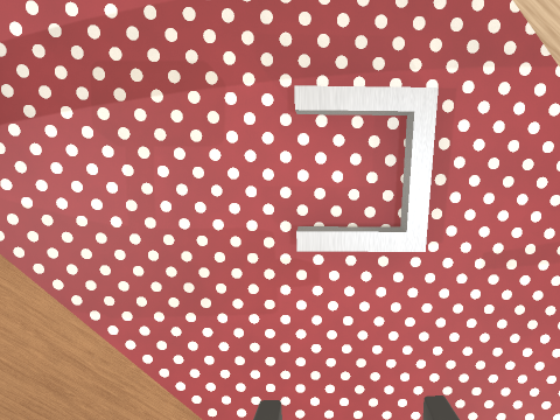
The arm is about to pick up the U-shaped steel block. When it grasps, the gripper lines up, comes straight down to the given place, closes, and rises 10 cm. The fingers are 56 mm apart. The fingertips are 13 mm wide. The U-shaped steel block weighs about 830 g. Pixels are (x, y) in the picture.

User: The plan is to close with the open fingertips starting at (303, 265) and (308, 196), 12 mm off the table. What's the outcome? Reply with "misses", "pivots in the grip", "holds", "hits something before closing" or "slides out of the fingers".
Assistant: pivots in the grip
